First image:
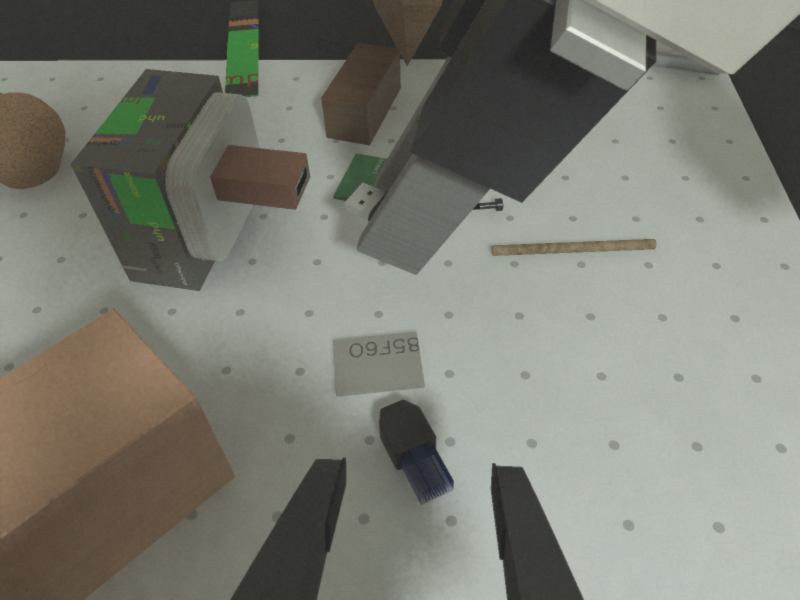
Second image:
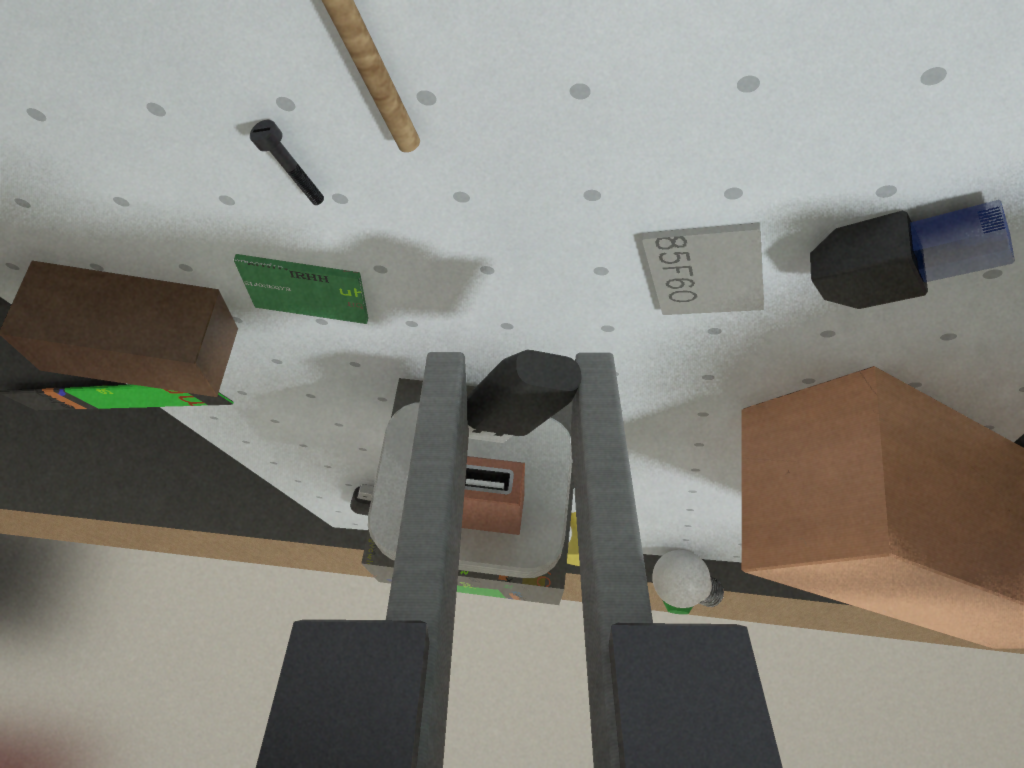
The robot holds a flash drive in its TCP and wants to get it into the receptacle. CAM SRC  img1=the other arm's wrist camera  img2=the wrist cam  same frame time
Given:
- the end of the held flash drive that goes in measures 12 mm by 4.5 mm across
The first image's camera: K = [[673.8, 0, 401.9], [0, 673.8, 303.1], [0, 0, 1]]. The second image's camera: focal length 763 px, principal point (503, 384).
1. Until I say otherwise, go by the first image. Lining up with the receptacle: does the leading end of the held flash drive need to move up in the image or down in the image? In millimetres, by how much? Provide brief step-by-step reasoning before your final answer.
Tip at (354, 196), receptacle at (301, 181)
Gap along the axis ≈ 19.4 mm
Pushed straight in, it lands at (304, 190)
Its miss has a component of 8.6 px down in the image
Scale that way ≈ 2.69 px/mm
Offset = 8.6 / 2.69 = 3.2 mm
=> Up, 3.2 mm
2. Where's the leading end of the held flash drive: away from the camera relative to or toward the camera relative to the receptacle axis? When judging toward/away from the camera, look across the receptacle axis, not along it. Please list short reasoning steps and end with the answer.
The first image: tip at (354, 196), receptacle at (301, 181)
The second image: tip at (479, 431), receptacle at (485, 479)
Let g be the gap along the axis, d the offset away from the first image's camera, and s the offset downward in the first image
s ≈ 3.2 mm
In the first image it looks 19.8 mm out along the axis: 0.95 g + 0.3 d = 19.8
In the second image it looks 11.2 mm out along the axis: 0.3 g + 0.8 d + 0.51 s = 11.2
Solving: g = 19.4 mm, d = 4.7 mm
=> Away
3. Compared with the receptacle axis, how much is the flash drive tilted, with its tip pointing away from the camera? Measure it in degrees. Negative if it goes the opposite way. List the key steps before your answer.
If it were straight, the flash drive would be seen about 77° from end-on
It's seen about 61° from end-on
Its tail end leans 77 - 61 = 16° toward the camera, so its tip points away from the camera
=> 16
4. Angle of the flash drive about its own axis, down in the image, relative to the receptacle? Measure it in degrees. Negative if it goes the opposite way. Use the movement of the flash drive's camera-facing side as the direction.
7
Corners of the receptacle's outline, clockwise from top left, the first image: (305, 165), (307, 175), (297, 197), (296, 187)
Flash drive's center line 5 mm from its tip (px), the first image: (365, 201)
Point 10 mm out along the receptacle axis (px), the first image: (327, 184)
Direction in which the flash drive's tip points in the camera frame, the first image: [-0.83, -0.42, 0.36]
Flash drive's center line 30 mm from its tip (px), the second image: (530, 386)
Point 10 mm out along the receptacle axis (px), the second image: (483, 466)
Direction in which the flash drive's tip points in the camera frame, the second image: [-0.36, 0.35, 0.86]
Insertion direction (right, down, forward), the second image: [0.02, 0.41, 0.91]
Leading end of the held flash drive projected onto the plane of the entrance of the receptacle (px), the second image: (483, 458)
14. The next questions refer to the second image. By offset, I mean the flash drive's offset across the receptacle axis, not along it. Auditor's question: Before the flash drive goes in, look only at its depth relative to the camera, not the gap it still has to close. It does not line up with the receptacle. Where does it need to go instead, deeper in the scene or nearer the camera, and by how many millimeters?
Nearer the camera, 5.6 mm
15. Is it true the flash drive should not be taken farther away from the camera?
Yes
